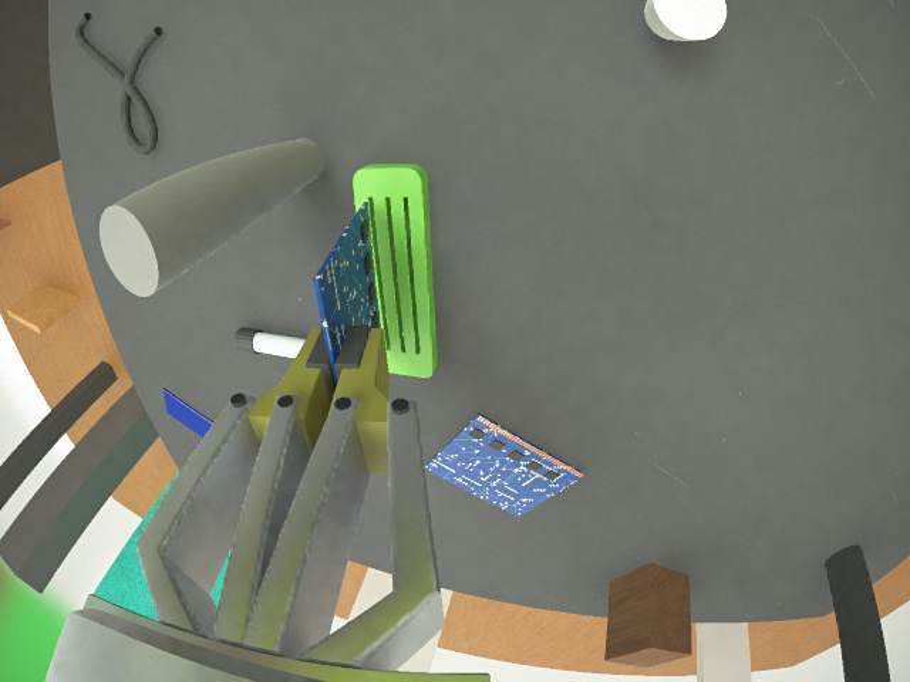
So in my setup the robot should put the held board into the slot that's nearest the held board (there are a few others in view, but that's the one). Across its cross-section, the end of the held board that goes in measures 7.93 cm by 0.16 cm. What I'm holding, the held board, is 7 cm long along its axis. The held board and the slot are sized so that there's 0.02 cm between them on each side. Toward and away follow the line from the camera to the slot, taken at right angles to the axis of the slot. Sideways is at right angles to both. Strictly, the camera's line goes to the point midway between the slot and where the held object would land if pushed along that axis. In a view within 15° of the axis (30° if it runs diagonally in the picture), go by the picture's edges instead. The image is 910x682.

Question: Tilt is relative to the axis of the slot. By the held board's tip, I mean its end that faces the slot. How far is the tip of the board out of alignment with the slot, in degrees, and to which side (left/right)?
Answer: 10 degrees, left
